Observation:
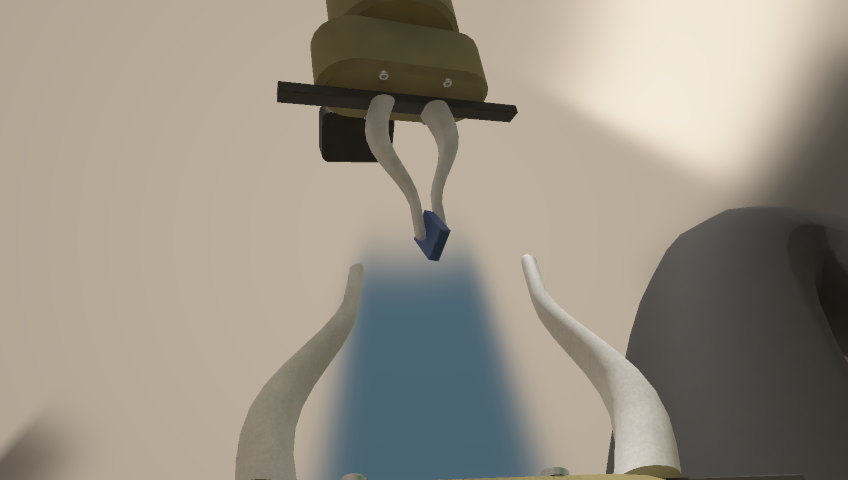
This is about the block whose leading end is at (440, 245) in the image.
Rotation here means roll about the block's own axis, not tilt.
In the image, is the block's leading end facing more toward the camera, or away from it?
toward
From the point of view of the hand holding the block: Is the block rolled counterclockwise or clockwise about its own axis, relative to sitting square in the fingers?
counterclockwise
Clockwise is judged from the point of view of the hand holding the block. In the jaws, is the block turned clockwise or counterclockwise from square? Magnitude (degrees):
11.4 deg counterclockwise
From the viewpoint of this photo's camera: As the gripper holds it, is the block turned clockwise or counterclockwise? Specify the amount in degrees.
11.4 deg clockwise
